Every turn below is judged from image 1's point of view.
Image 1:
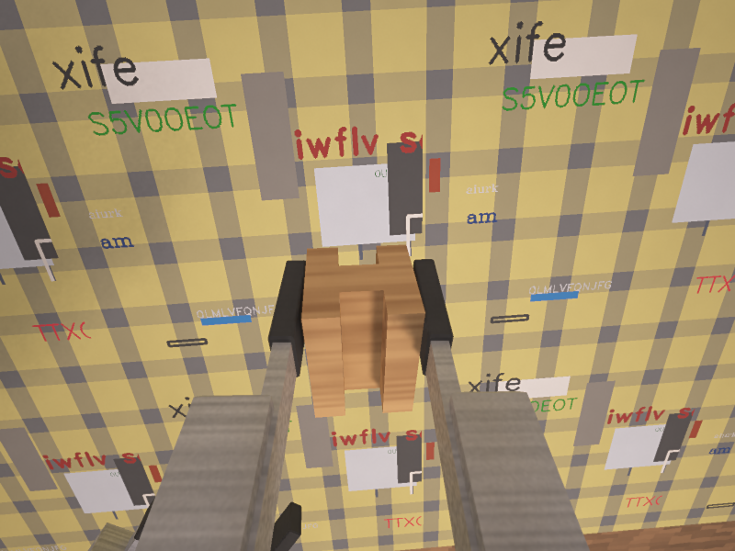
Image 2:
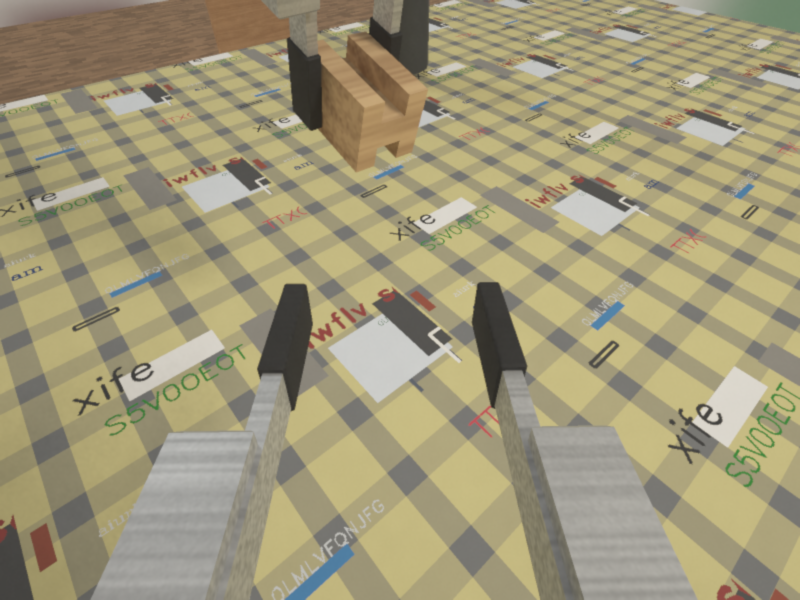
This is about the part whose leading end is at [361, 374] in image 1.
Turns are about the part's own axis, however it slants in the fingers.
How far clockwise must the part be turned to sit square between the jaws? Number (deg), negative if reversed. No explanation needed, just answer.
3
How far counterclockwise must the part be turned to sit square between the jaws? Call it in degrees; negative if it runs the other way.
-3
